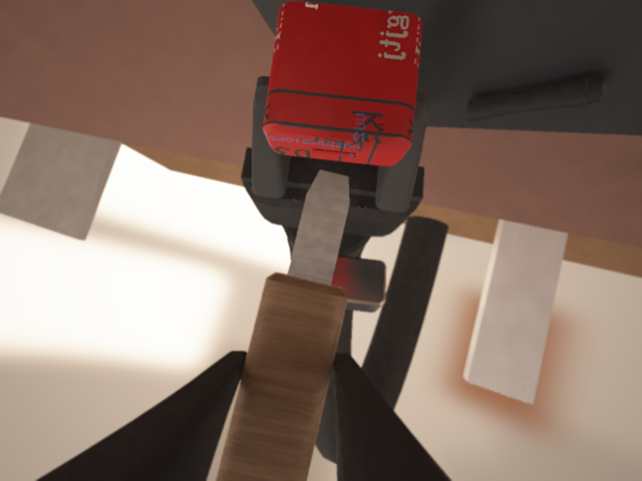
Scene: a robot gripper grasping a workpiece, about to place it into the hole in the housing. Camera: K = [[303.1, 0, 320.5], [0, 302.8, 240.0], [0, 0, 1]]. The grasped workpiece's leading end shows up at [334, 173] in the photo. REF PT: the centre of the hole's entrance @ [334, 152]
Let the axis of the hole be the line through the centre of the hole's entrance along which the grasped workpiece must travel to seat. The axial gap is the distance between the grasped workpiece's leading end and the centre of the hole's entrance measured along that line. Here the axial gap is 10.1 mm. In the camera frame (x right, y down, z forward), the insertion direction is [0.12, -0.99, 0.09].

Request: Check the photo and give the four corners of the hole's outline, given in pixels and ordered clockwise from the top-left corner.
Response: [314, 149], [355, 153], [355, 156], [314, 151]
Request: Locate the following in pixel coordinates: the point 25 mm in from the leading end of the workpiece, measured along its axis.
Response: [314, 255]
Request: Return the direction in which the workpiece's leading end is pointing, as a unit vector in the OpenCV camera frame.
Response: [0.23, -0.97, 0.08]
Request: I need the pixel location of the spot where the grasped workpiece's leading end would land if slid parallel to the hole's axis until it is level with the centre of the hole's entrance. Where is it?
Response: [338, 140]
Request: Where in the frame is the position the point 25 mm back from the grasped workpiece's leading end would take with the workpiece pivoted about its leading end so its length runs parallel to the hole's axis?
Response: [324, 257]
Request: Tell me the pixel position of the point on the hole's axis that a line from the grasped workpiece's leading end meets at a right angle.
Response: [331, 182]
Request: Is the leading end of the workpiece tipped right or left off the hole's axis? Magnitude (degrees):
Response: 7 deg right
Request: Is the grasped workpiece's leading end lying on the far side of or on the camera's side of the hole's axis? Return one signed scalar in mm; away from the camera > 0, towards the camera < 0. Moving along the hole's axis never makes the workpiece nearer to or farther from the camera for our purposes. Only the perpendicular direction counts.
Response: -9.8
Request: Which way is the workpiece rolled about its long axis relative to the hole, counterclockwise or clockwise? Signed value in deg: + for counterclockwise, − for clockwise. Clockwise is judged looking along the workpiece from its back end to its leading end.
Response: -2
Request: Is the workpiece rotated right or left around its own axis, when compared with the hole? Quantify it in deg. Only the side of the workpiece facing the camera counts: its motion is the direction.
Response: 2 deg right
